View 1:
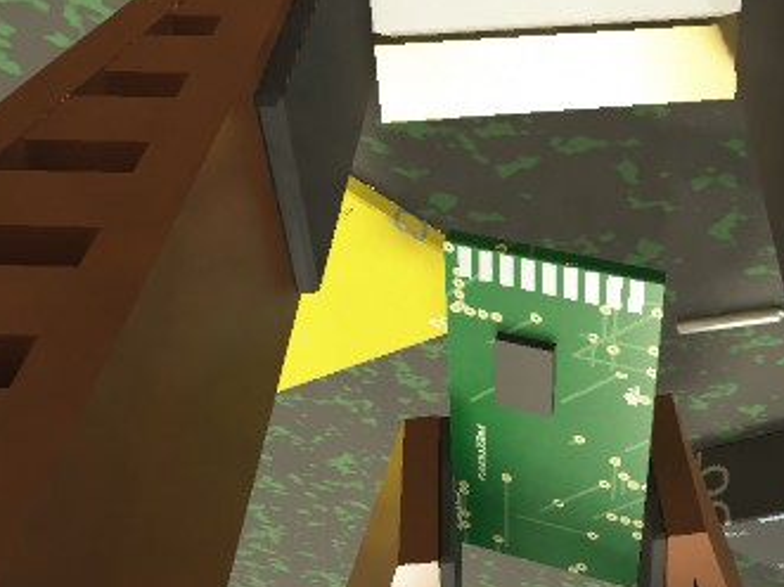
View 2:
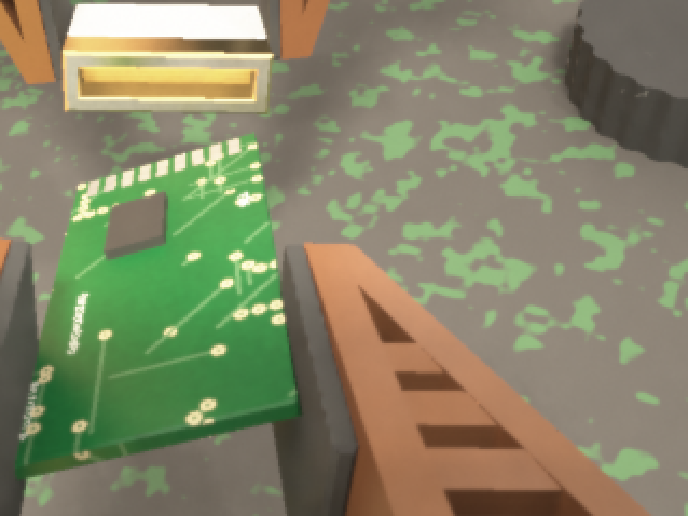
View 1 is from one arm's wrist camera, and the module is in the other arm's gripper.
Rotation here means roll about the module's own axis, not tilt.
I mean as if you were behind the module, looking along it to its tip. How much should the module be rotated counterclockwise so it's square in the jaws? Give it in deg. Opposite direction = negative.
-20

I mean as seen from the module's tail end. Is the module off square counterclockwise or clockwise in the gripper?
Counterclockwise

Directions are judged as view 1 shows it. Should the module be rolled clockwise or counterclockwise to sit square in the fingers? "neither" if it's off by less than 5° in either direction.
Counterclockwise

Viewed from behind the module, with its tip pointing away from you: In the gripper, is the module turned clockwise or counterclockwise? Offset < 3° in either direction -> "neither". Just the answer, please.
Counterclockwise

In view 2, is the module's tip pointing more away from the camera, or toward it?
Away
